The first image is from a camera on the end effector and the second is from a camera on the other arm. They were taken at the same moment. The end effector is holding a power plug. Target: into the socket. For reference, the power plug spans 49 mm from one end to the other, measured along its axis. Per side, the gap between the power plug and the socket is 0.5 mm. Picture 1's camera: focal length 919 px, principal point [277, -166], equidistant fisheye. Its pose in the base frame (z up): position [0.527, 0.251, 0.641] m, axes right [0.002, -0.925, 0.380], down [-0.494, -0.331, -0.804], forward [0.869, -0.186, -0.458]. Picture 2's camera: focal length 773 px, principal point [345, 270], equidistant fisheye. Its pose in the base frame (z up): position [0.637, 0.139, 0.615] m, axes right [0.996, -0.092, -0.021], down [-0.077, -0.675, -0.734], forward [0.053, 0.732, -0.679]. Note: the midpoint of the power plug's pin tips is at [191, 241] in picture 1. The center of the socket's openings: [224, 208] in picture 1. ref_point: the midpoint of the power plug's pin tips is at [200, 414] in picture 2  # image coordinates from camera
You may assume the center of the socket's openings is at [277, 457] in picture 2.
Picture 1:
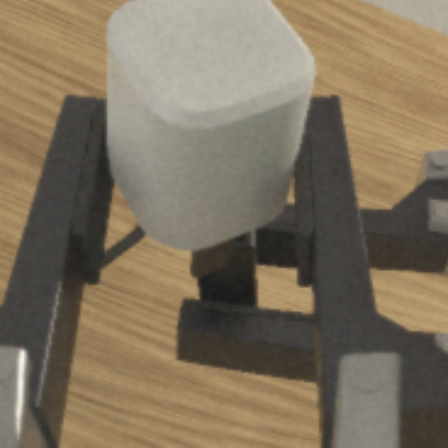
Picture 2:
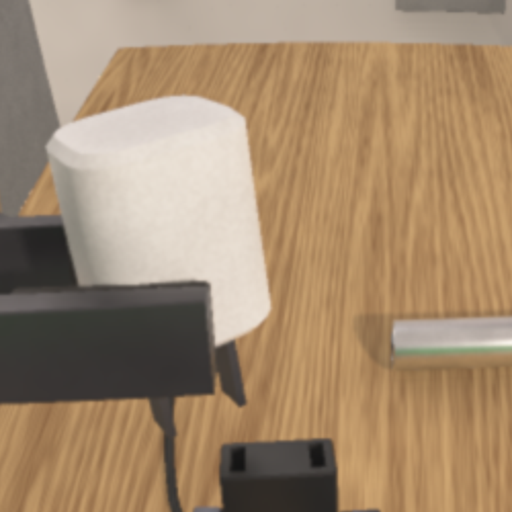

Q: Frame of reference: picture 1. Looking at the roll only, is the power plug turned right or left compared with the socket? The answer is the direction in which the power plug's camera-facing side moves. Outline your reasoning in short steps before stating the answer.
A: Across its tip, its midline runs from [174, 248] to [207, 235]
Matched to the socket, that would run from [172, 240] to [209, 242]
So it's rolled about 29° right
=> right
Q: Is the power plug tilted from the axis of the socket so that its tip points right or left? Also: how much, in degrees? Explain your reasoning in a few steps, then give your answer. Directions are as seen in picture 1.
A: Tip at [191, 241]
30 mm back along its center line: [201, 131]
If it were straight, that would be at [177, 117]
The difference has a component of 23.3 px right
At about 6.88 px/mm, that's 23.3 / 6.88 = 3.4 mm
Its rear end leans asin(3.4 / 30) = 7° that way, so its tip points left
=> 7 deg left
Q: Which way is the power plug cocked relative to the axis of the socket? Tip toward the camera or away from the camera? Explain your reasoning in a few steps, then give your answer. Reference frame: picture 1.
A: If it were straight, the power plug would be seen about 38° from end-on
It's seen about 33° from end-on
Its rear end leans 38 - 33 = 5° toward the camera, so its tip points away from the camera
=> away
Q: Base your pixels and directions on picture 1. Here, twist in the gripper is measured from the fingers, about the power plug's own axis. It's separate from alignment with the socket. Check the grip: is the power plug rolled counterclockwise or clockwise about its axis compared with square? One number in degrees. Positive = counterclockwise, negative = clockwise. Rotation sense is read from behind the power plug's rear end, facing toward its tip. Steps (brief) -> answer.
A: Across its tip, its midline runs from [174, 248] to [207, 235]
Square in the fingers, that would run from [172, 240] to [209, 243]
So it's rolled about 30° counterclockwise
=> +30
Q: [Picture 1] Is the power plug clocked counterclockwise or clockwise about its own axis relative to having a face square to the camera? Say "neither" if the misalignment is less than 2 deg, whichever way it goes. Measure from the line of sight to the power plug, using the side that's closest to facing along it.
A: counterclockwise
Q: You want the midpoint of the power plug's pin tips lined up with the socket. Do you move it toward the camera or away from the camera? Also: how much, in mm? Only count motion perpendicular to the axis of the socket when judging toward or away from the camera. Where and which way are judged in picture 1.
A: 11.5 mm away
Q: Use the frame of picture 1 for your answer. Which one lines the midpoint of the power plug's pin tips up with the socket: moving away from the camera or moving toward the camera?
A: away
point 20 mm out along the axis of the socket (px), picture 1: [218, 133]
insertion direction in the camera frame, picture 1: [0.01, 0.89, 0.46]
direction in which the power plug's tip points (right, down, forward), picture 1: [-0.12, 0.85, 0.52]
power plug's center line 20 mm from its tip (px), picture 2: [177, 307]
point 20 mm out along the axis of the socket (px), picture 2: [270, 344]
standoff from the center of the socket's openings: 5.7 mm
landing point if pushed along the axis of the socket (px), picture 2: [203, 443]
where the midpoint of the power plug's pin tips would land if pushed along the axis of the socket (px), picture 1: [193, 261]
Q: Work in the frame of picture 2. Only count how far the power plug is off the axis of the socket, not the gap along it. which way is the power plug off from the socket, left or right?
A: left
